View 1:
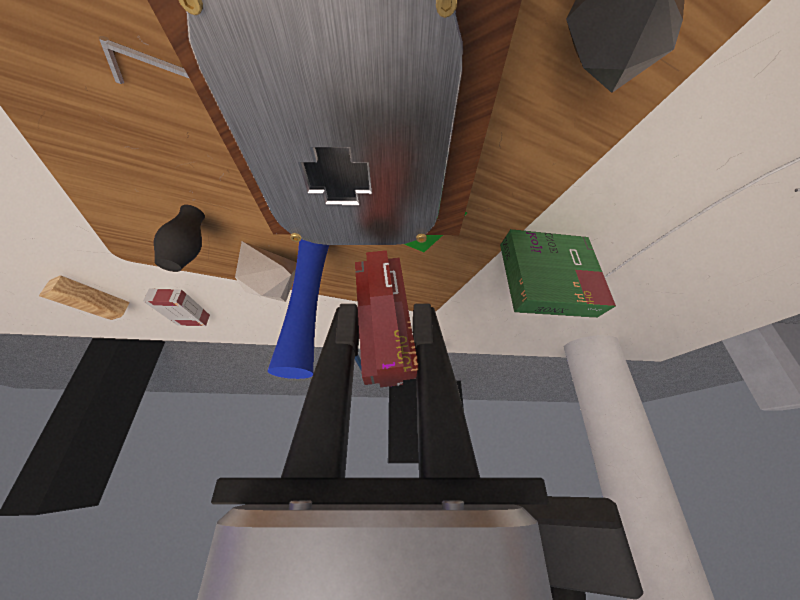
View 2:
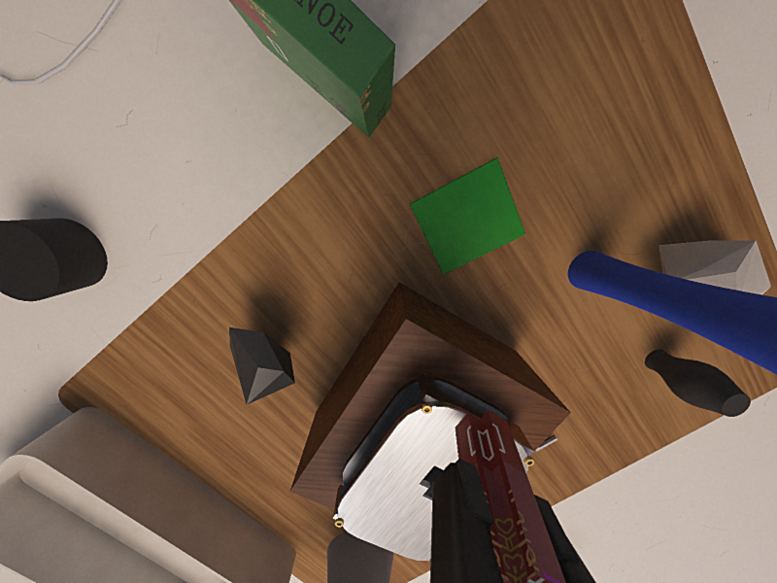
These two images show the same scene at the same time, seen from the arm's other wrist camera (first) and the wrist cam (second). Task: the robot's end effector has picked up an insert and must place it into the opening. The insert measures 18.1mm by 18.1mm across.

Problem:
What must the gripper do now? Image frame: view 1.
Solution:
Tilt the insert's back end 7° to the left and 5° further from the camera, pivoting on its tip. Move the insert 1.75 cm to the left and 3.29 cm nearer to the camera. Then slide it straight in.
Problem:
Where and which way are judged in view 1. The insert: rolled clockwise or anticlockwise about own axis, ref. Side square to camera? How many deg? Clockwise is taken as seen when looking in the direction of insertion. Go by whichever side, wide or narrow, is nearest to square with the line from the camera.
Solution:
0°
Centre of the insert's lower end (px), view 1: (377, 266)
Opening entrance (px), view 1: (336, 178)
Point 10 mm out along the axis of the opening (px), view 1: (333, 200)
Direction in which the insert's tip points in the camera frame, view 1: [-0.13, -0.83, 0.54]
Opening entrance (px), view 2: (447, 484)
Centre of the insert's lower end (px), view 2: (482, 432)
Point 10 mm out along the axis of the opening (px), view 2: (452, 508)
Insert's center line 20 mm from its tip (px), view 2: (494, 483)
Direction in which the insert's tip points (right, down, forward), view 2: [0.13, -0.28, 0.95]
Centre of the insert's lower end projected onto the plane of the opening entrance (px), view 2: (474, 414)
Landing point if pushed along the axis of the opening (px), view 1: (378, 248)
